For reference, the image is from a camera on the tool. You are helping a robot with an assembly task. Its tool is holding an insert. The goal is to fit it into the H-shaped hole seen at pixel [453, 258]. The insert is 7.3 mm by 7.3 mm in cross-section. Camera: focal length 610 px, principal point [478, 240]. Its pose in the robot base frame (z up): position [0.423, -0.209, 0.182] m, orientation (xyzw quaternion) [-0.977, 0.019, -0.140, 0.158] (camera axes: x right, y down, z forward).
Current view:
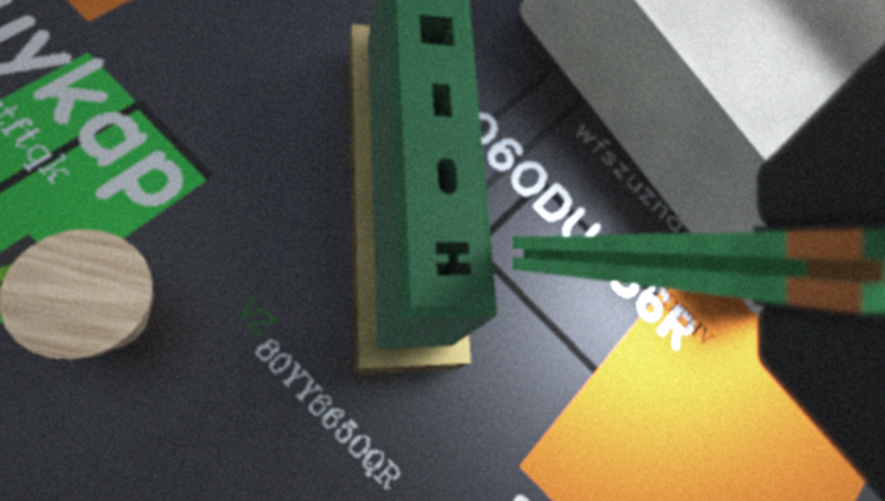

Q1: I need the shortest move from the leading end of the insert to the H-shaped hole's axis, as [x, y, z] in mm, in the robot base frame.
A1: [-16.6, -0.8, 0.0]
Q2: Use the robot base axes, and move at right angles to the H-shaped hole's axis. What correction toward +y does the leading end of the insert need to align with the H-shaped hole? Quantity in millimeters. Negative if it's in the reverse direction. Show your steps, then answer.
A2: Move to the right ≈ -16.5 mm, along [1.00, -0.08, 0.00]
Move toward the bottom of the picture ≈ 2.2 mm, along [-0.08, -1.00, 0.00]
y: -16.5 × -0.08 + 2.2 × -1.0 = -0.9 mm
So: -0.9
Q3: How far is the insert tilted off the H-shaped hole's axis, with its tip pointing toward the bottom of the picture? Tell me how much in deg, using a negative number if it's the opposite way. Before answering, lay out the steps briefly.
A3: Tip at [527, 253]
50 mm back along its center line: [662, 259]
If it were straight, that would be at [643, 152]
The difference has a component of 99.5 px toward the bottom of the picture
At about 6.43 px/mm, that's 99.5 / 6.43 = 15.5 mm
Its tail end leans asin(15.5 / 50) = 18° that way, so its tip points toward the top of the picture
So: -18
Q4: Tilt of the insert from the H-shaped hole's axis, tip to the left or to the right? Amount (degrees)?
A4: left, 3°
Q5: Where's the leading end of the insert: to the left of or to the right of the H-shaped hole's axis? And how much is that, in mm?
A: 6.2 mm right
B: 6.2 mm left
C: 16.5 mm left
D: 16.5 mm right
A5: D
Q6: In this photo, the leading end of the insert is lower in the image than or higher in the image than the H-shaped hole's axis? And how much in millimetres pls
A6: higher, 2.2 mm
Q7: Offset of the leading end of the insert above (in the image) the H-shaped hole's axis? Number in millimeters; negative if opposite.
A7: 2.2
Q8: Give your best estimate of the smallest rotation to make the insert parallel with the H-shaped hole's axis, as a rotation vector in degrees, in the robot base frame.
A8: [-18, -2, 0]
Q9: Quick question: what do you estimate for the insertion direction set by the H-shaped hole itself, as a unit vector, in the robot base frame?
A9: [0.00, 0.00, -1.00]
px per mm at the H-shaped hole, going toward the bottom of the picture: 4.4
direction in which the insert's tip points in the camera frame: [-0.31, 0.00, 0.95]
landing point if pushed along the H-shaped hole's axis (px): [525, 254]
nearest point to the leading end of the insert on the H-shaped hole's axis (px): [454, 256]
